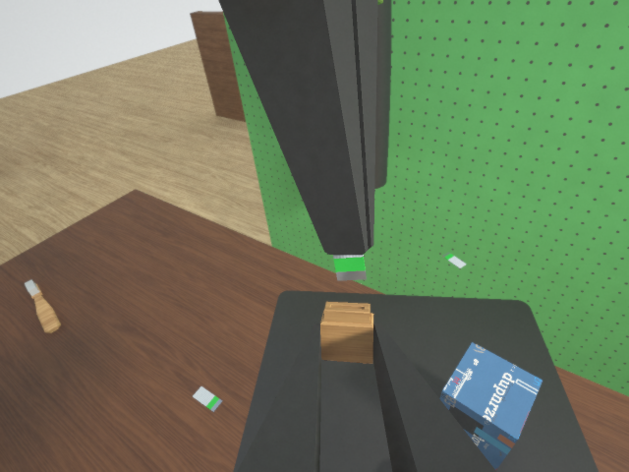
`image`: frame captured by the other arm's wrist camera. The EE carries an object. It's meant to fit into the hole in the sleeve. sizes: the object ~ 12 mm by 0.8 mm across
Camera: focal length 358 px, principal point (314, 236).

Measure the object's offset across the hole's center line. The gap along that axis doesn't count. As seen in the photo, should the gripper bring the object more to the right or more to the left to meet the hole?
It should bring it more to the left.

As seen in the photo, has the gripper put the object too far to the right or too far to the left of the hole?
It has put it too far to the right.

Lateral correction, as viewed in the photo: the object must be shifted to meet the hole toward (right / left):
Left

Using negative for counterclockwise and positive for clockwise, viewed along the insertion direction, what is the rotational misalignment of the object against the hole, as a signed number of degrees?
+5°

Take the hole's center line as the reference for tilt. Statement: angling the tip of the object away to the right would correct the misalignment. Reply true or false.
false

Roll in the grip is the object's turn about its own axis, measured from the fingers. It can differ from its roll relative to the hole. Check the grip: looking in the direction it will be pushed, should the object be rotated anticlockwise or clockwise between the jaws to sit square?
It should be rotated clockwise between the jaws.

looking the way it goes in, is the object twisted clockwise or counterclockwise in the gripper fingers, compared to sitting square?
counterclockwise

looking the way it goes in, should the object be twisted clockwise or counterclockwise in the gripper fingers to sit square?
clockwise

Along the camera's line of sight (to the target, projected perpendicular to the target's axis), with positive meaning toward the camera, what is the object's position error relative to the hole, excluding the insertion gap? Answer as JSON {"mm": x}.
{"mm": -7.4}

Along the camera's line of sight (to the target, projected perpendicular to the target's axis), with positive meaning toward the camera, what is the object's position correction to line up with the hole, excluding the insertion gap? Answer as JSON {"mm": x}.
{"mm": 7.4}

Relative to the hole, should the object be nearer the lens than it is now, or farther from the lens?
Nearer
